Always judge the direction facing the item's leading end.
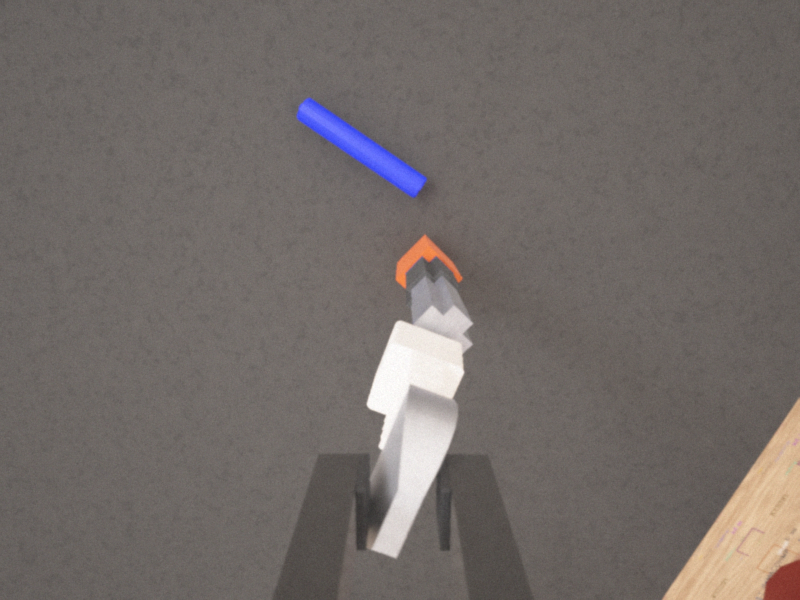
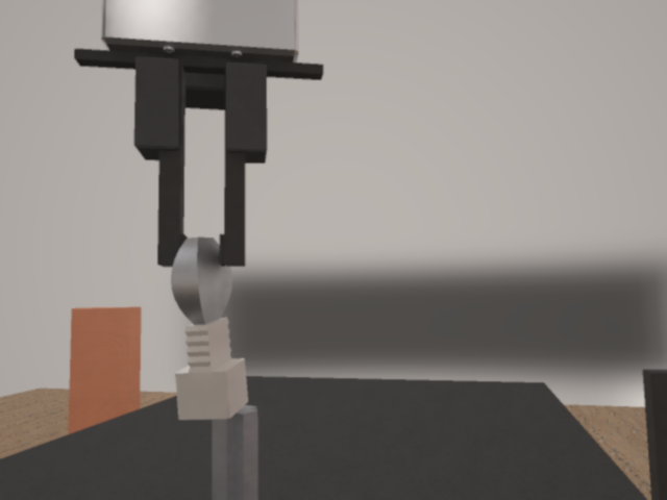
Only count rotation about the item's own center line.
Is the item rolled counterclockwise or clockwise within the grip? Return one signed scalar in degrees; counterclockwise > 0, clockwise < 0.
20
